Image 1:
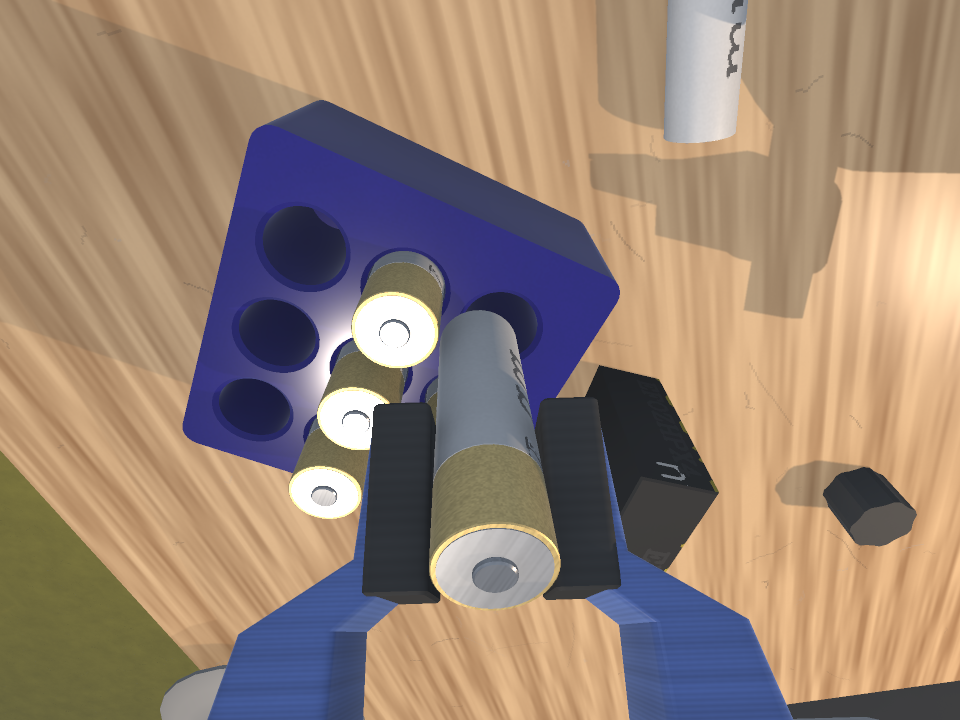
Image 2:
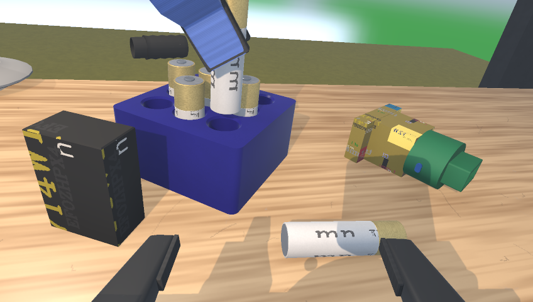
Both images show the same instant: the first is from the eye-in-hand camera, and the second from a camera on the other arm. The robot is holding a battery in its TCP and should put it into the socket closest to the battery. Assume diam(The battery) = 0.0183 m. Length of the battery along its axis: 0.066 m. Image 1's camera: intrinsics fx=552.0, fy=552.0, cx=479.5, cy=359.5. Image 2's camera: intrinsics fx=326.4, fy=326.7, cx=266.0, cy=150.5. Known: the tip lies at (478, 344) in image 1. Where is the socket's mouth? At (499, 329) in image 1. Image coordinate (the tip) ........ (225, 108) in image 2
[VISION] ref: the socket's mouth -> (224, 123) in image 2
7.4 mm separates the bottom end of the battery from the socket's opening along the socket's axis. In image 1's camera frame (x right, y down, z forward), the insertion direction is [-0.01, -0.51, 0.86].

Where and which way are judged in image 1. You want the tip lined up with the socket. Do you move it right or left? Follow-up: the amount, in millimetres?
5 mm right
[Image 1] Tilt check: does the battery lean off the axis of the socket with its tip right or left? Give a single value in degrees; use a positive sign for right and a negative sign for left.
-2
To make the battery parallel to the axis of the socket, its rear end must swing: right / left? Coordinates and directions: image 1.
left
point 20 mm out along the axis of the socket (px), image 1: (503, 371)
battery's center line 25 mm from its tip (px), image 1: (482, 404)
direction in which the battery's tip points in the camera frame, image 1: [-0.04, -0.51, 0.86]
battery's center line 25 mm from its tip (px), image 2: (227, 68)
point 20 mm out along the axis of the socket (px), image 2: (225, 91)
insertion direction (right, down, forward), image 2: [-0.10, 0.86, 0.50]
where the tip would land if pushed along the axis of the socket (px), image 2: (224, 119)
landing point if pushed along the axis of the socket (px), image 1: (477, 329)
